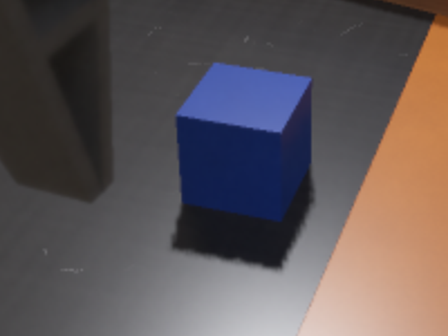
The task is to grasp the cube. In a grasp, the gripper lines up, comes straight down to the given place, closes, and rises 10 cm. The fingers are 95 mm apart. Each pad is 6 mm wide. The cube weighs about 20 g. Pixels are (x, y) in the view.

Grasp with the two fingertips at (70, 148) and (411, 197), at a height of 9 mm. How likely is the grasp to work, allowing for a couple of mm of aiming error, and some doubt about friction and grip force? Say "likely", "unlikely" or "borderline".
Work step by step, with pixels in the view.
Way in: clear.
The fingers overlap it by 20 mm from their tips.
Width at the pads: 28 mm
Once gripped, the pads press on it head-on.
Weight: about 20 g
Center of mass: (247, 140), 8 mm horizontally from the middle of where it's gripped
The pads can hold that.
Answer: likely
